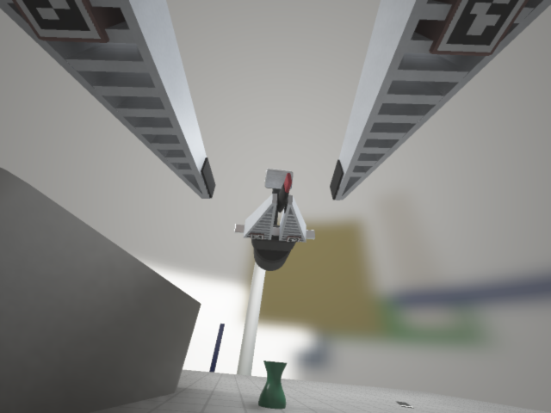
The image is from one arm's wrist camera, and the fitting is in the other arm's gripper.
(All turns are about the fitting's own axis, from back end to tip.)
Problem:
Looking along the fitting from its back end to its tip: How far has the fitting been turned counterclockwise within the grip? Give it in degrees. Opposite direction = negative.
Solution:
-10
